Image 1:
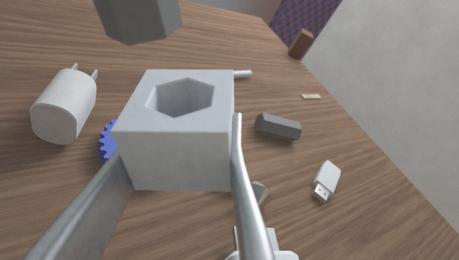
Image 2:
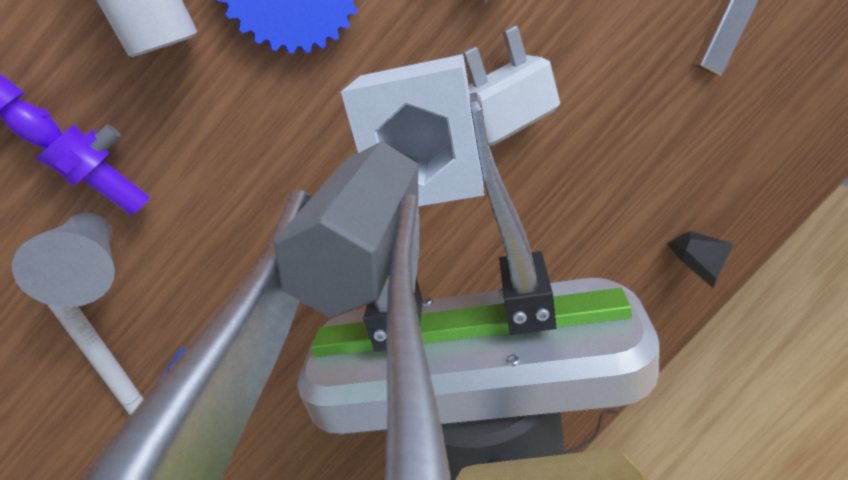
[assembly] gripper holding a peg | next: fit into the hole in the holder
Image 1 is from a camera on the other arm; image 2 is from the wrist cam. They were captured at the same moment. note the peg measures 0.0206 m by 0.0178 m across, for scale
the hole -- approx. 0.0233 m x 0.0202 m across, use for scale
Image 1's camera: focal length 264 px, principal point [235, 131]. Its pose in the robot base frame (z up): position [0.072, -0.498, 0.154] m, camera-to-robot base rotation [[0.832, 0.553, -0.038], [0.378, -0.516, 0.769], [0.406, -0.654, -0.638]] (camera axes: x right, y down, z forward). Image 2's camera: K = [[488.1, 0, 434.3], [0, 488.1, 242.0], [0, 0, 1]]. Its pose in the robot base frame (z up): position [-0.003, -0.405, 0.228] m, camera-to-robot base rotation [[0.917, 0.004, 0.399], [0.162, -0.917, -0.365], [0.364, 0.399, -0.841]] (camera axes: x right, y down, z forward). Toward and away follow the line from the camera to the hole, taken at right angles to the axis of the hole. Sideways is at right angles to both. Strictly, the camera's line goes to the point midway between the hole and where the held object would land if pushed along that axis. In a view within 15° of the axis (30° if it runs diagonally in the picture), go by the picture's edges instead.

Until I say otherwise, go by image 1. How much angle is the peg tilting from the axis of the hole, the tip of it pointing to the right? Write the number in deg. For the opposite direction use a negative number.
4
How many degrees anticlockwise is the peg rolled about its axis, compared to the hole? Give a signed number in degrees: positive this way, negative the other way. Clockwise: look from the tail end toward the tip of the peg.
-13
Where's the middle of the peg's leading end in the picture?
[146, 31]
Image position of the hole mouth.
[181, 95]
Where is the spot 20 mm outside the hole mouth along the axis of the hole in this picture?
[171, 35]
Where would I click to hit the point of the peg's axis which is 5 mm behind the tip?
[140, 12]
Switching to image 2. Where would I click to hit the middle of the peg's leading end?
[383, 180]
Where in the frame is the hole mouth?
[415, 145]
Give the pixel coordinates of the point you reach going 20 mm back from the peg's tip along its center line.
[362, 214]
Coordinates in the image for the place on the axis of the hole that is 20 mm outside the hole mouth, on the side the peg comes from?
[407, 168]
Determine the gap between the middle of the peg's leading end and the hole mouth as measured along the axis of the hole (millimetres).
21.6
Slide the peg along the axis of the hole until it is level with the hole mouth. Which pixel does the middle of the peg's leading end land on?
[394, 154]
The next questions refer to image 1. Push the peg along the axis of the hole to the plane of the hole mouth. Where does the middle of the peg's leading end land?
[161, 97]
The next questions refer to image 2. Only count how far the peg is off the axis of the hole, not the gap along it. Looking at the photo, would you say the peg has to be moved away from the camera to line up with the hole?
No
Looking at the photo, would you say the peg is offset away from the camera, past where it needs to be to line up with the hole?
Yes
